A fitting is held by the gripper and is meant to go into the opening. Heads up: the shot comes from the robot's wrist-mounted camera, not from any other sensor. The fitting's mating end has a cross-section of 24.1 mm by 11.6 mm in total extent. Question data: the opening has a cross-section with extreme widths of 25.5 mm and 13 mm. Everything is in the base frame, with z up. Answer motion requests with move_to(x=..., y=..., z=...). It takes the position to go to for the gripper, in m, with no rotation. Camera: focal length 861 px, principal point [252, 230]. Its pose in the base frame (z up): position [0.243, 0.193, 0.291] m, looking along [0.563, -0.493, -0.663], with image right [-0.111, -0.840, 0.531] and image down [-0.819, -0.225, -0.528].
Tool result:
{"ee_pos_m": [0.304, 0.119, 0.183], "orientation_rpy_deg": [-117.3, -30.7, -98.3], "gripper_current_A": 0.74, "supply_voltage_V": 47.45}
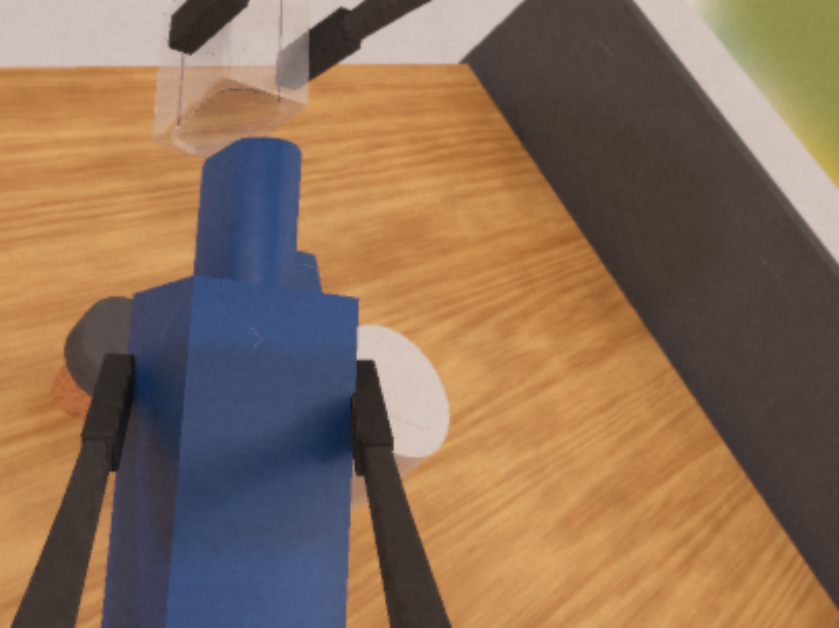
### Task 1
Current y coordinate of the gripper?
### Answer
0.119 m
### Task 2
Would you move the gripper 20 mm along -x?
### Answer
move_to(x=0.284, y=0.119, z=0.183)
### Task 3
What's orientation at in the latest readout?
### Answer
[-117.3, -30.7, -98.3]
